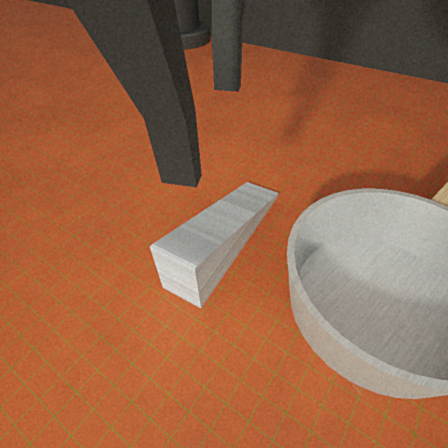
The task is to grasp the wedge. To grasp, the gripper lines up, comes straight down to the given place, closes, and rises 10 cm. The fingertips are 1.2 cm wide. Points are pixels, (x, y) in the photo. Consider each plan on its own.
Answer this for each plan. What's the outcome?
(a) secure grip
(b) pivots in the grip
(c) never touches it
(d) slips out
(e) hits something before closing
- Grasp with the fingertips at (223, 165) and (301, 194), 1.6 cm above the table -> c
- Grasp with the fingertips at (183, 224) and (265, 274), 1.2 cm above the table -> e
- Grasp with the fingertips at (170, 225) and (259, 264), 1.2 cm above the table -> a
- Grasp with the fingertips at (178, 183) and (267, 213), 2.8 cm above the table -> c
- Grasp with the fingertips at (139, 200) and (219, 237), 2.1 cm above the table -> e
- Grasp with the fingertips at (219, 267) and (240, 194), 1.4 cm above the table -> e
